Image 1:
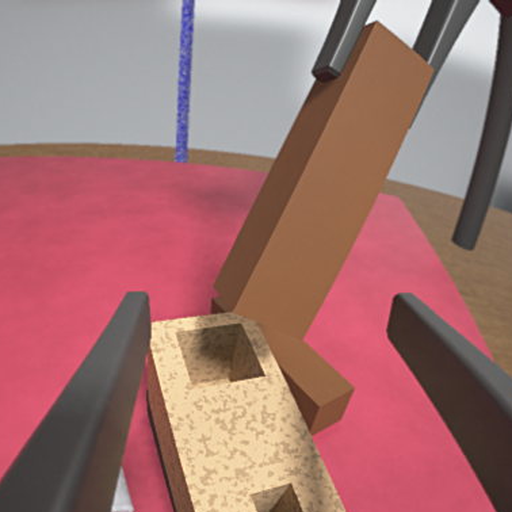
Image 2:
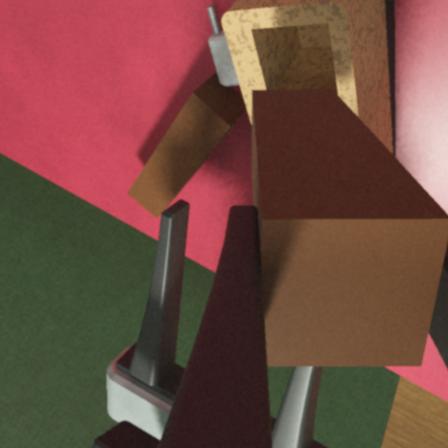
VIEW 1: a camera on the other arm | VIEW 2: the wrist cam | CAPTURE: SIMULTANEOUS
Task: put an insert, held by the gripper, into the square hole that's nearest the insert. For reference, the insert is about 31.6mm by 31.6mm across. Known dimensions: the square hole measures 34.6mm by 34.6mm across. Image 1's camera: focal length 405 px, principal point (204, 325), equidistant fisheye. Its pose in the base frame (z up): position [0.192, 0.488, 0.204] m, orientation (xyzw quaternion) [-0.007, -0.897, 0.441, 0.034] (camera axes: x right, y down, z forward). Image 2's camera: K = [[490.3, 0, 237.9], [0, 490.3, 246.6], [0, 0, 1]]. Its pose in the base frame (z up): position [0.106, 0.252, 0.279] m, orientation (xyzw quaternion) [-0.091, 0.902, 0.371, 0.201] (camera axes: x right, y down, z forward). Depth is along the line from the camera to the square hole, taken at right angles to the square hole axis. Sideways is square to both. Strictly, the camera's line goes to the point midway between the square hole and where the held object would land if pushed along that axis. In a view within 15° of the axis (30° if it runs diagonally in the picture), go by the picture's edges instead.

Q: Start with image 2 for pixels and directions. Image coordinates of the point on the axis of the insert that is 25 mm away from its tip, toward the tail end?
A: (296, 146)
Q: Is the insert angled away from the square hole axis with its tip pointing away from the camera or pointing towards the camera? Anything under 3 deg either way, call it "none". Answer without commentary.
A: Away
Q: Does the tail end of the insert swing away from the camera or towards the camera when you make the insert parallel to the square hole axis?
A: Away
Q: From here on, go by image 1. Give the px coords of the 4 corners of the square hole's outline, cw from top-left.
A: (175, 331), (241, 322), (265, 376), (192, 389)
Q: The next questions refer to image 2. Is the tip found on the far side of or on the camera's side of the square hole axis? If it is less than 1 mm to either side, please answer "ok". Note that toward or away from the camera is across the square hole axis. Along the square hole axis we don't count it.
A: Far side
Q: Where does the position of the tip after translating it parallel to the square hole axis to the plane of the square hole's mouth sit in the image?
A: (316, 82)
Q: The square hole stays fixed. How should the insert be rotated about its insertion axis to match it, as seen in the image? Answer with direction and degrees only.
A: counterclockwise 11 degrees
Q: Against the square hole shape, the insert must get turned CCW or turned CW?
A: CCW
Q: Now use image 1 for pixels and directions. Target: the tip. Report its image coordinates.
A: (255, 312)
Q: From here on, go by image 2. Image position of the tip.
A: (290, 129)
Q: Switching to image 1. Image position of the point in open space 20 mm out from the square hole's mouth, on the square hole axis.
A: (224, 324)
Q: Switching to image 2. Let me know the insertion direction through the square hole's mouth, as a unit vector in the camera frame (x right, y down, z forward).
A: [0.39, -0.74, 0.54]
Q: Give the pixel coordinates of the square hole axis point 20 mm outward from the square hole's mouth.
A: (279, 90)
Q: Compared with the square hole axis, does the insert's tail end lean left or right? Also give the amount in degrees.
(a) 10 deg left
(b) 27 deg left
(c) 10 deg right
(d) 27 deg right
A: c
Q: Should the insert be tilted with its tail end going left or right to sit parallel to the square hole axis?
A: Left
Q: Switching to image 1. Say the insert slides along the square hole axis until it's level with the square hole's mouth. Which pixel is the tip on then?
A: (241, 365)
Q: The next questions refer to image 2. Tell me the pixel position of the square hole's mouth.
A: (295, 64)
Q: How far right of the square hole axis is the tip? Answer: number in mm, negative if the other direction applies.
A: 12.0
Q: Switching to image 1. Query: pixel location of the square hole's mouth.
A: (219, 353)
